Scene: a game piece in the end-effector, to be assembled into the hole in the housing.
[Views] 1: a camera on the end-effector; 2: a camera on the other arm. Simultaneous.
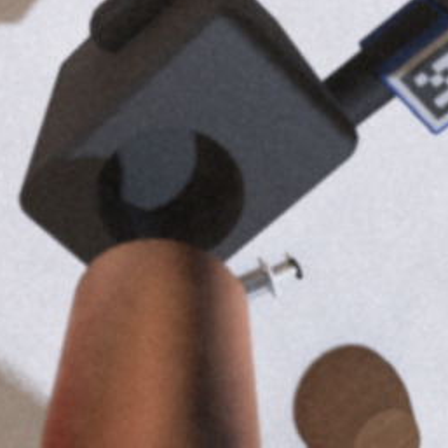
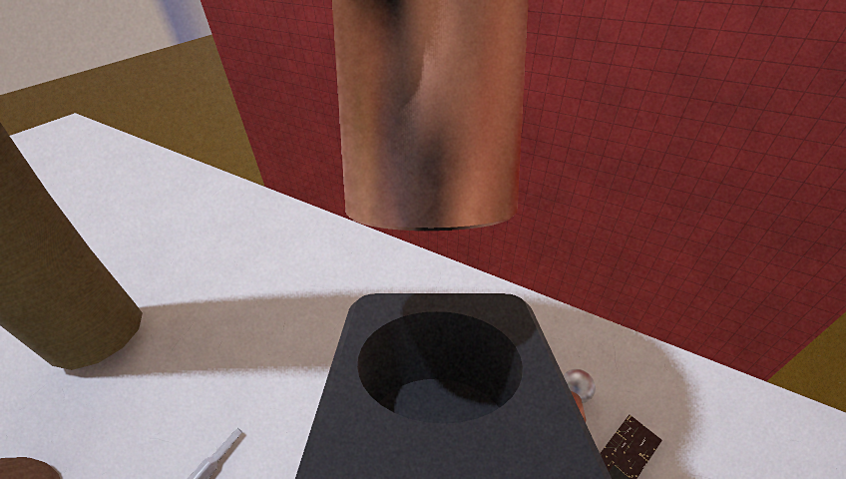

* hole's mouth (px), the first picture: (170, 196)
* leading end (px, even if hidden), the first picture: (160, 308)
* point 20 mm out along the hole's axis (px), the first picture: (177, 271)
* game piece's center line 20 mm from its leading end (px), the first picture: (151, 445)
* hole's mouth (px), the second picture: (439, 356)
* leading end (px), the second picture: (431, 211)
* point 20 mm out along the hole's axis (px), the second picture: (441, 238)
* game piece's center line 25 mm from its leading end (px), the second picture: (429, 20)
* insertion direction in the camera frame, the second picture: [0.00, 0.92, 0.39]
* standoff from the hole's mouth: 22.2 mm
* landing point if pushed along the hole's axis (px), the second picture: (430, 337)
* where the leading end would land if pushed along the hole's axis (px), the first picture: (155, 219)
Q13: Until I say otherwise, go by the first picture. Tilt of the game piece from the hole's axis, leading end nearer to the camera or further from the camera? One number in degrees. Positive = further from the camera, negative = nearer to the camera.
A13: -5
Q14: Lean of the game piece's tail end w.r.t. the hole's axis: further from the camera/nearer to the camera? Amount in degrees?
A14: further, 5°
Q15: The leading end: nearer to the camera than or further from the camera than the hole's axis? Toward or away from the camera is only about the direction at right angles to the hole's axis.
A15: further
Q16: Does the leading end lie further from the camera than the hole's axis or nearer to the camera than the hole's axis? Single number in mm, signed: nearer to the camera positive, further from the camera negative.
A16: -4.2
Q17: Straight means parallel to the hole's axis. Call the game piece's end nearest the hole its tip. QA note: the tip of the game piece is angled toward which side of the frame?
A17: Right
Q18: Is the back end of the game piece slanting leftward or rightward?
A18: It slants leftward.
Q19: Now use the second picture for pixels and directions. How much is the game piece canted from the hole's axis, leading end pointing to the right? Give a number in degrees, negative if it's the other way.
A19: 1
